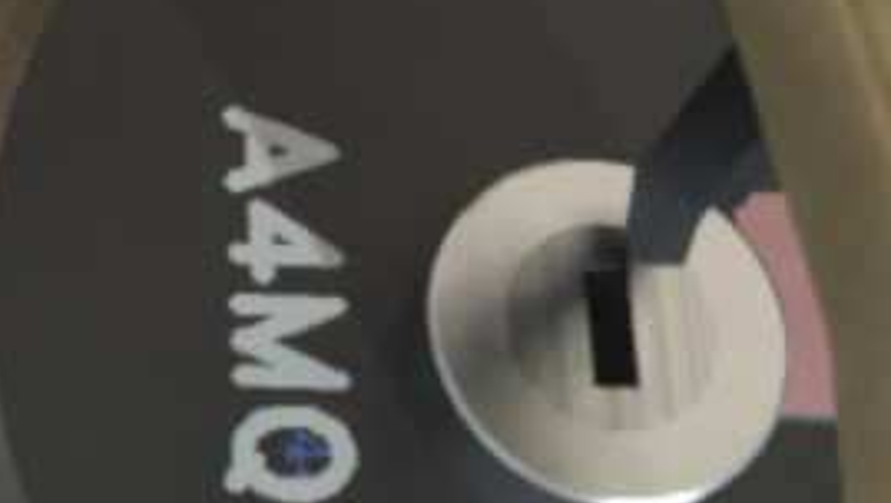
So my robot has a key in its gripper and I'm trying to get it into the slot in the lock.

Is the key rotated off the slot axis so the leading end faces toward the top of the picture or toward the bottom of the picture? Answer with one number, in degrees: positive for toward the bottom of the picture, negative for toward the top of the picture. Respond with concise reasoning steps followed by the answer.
Leading end at (645, 240)
10 mm back along its center line: (697, 179)
If it were straight, that would be at (699, 186)
The difference has a component of 7.2 px toward the top of the picture
At about 17.04 px/mm, that's 7.2 / 17.04 = 0.4 mm
Its back end leans asin(0.4 / 10) = 2° that way, so its leading end points toward the bottom of the picture
So: 2
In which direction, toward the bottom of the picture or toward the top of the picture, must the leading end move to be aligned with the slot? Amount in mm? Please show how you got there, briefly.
Leading end at (645, 240), slot at (610, 326)
Gap along the axis ≈ 1.9 mm
Pushed straight in, it lands at (635, 249)
Its miss has a component of 77.4 px toward the top of the picture
Scale that way ≈ 16.14 px/mm
Offset = 77.4 / 16.14 = 4.8 mm
So: down, 4.8 mm
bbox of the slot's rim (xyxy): [581, 264, 641, 389]
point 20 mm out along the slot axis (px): (722, 223)
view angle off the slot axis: 23 deg
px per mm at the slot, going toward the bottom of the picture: 16.4
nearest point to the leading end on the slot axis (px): (620, 317)
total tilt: 2 deg
